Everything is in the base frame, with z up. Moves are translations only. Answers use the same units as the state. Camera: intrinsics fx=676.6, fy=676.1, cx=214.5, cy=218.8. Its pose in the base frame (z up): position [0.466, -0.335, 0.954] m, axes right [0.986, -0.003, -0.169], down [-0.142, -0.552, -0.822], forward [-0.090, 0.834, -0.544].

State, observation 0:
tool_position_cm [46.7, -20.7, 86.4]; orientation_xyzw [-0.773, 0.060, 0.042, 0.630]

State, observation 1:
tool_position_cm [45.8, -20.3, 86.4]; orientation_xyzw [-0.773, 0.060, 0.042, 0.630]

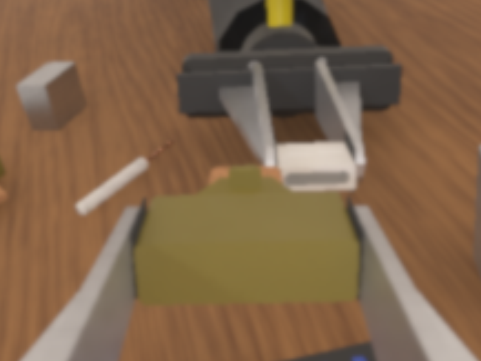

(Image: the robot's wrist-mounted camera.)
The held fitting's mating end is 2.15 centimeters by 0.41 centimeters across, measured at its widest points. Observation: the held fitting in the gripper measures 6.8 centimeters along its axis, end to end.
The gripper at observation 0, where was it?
[46.7, -20.7, 86.4]
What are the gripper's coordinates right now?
[45.8, -20.3, 86.4]
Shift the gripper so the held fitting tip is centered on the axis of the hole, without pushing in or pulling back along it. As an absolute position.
[48.0, -20.5, 85.1]
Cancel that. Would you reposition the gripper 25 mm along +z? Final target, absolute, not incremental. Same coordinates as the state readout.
[45.8, -20.3, 88.9]
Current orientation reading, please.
[-0.773, 0.060, 0.042, 0.630]
